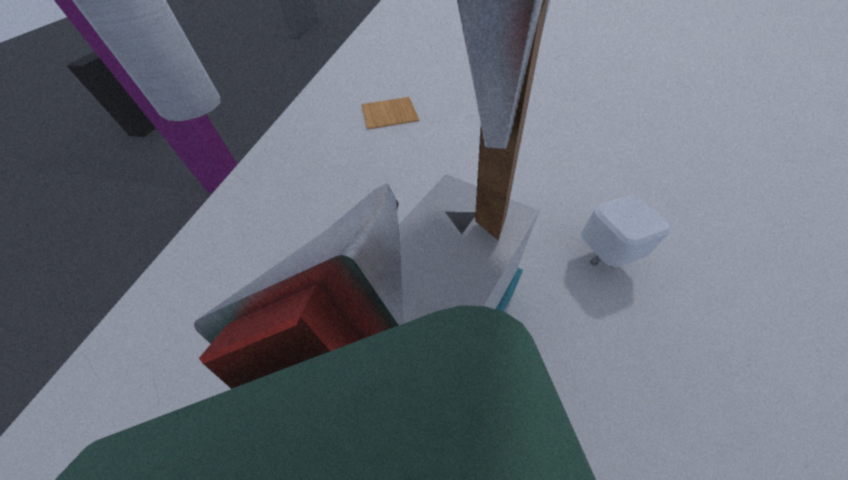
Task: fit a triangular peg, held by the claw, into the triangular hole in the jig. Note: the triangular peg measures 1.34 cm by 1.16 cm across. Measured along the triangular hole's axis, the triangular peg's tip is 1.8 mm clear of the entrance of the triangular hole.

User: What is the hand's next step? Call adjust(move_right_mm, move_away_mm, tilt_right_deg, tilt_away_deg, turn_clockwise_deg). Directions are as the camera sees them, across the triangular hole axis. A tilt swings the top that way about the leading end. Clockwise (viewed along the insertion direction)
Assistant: adjust(-13.2, 2.7, 3, 5, 12)
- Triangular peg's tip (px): (493, 225)
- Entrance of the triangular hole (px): (461, 219)
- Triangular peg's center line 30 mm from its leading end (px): (501, 170)
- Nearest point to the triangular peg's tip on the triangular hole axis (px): (461, 216)
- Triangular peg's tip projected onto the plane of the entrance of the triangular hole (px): (492, 228)
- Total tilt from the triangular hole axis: 5.5 degrees
